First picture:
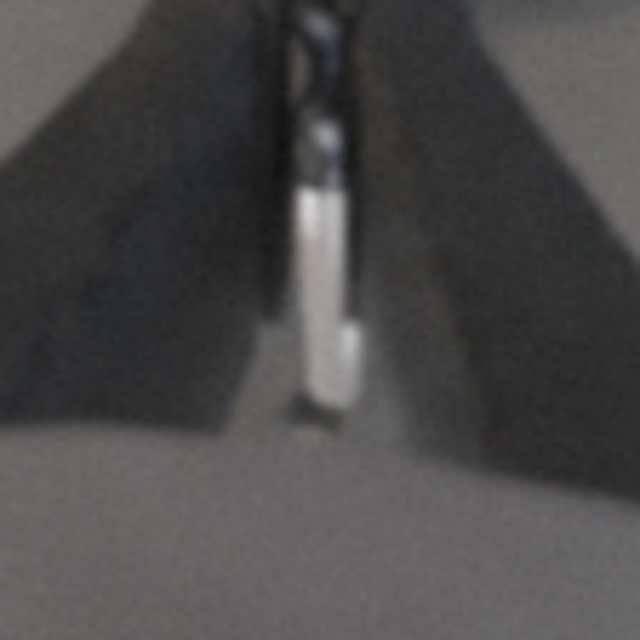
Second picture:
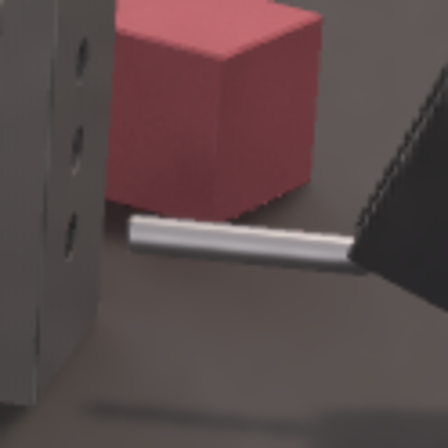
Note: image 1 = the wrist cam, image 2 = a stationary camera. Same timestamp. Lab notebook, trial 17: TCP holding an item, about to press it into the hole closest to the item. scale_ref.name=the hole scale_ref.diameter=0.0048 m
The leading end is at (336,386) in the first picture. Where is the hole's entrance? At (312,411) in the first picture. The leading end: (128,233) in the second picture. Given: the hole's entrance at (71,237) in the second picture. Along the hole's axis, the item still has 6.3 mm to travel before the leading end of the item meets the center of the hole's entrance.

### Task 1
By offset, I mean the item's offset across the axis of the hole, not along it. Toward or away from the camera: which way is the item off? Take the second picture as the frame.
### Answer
Toward the camera

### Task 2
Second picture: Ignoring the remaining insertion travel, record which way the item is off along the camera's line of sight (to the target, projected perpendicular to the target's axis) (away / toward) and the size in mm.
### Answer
Toward, 2.0 mm

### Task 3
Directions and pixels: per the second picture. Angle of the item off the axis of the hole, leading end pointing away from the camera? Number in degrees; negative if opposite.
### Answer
-6

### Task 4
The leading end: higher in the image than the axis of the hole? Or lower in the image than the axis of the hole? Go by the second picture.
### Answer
Higher

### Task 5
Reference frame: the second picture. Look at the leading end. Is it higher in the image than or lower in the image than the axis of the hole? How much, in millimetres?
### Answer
Higher, 1.2 mm
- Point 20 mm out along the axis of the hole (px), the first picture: (330,255)
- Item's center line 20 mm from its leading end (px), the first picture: (327,220)
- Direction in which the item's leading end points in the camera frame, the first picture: [0.00, 0.75, 0.67]
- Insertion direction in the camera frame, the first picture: [-0.10, 0.74, 0.66]
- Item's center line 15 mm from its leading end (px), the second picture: (270,247)
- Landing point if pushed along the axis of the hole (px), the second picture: (69,225)
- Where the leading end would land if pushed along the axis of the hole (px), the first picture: (330,431)

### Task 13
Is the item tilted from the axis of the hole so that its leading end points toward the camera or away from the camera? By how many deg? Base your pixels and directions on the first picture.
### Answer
Away, 1°
